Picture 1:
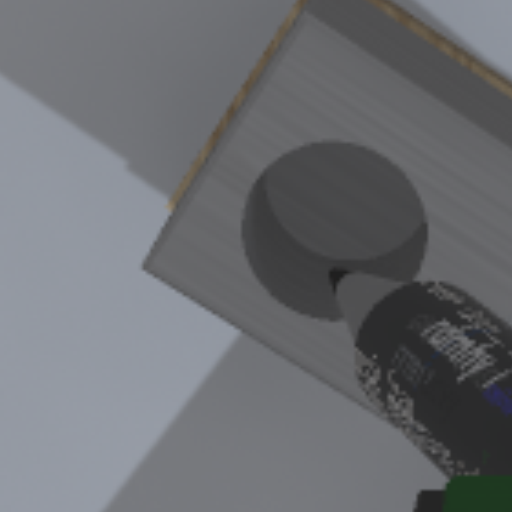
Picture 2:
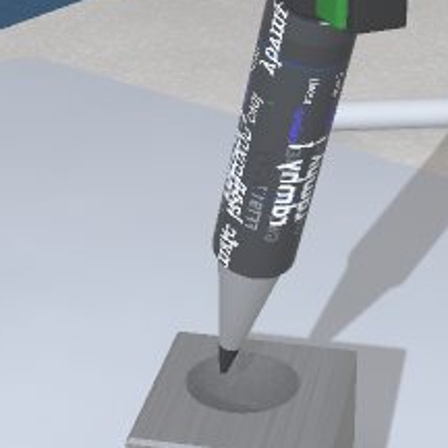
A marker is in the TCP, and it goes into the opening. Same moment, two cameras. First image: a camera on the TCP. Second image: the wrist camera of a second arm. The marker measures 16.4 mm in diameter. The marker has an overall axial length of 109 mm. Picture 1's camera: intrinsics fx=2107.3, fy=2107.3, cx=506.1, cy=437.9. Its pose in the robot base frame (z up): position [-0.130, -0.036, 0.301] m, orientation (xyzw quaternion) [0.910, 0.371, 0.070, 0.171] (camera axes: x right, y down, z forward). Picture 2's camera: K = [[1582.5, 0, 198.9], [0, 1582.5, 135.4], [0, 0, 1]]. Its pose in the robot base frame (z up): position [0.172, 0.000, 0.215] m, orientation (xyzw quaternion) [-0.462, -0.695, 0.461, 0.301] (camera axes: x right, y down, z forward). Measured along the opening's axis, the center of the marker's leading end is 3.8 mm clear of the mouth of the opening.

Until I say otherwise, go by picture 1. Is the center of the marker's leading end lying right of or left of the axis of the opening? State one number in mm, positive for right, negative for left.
1.4
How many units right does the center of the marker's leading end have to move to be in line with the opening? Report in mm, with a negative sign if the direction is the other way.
-1.4
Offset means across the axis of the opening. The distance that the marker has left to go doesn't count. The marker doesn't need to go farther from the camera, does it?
No, it doesn't.
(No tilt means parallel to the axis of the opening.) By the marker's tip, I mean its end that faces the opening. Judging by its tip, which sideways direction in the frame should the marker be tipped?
Right
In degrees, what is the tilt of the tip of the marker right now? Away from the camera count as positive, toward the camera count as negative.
+7.9°
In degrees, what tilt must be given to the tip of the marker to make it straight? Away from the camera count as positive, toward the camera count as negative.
-7.9°
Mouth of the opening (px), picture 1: [334, 232]
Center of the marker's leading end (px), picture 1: [334, 273]
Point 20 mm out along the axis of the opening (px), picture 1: [322, 277]
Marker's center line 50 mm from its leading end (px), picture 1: [462, 384]
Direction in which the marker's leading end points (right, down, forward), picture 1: [-0.35, -0.31, 0.89]
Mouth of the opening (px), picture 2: [242, 381]
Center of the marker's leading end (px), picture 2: [223, 370]
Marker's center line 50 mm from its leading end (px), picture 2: [266, 199]
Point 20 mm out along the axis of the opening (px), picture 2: [242, 298]
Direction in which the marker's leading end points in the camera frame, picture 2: [-0.15, 0.74, 0.65]
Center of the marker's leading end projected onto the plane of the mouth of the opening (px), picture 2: [223, 386]
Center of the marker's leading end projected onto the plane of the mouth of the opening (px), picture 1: [336, 265]
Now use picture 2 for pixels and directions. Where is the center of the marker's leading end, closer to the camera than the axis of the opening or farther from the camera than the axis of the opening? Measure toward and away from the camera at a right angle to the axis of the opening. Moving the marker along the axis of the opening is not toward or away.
Closer
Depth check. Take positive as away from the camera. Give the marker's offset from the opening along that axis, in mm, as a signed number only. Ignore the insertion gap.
-1.8
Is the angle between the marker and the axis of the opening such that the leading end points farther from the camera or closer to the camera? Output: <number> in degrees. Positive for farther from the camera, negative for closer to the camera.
18.1
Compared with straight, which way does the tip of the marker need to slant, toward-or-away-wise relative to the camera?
Toward the camera
